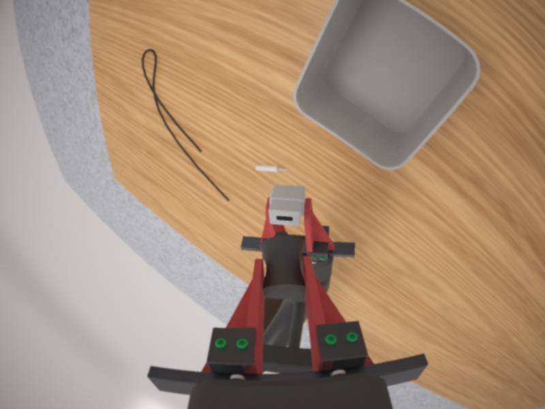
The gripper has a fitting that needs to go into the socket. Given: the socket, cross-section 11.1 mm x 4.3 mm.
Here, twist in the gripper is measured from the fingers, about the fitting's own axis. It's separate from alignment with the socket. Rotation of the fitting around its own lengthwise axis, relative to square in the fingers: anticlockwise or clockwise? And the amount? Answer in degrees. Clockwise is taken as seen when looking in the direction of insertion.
0 deg
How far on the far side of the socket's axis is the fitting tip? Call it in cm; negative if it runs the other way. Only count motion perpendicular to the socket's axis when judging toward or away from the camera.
-0.03
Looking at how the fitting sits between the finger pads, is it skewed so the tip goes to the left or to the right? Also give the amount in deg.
0 deg
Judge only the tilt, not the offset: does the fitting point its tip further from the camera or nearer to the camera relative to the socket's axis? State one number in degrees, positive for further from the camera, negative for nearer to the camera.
-2
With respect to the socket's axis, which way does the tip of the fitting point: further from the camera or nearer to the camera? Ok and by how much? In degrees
2 deg nearer
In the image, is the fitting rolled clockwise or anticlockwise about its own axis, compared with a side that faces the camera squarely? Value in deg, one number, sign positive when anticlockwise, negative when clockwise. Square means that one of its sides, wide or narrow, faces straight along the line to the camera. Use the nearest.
0
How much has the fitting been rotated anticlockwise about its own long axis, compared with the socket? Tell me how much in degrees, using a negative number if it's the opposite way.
-2
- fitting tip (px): (281, 232)
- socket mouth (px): (284, 218)
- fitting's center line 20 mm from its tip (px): (282, 260)
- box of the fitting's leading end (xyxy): [276, 231, 286, 233]
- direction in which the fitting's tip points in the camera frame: [-0.02, -0.73, 0.68]
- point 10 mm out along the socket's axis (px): (282, 229)
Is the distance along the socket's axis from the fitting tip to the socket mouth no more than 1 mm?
no
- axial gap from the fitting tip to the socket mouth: 1.25 cm
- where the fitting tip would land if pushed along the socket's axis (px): (284, 218)
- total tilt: 11 deg
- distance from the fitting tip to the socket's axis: 0.03 cm
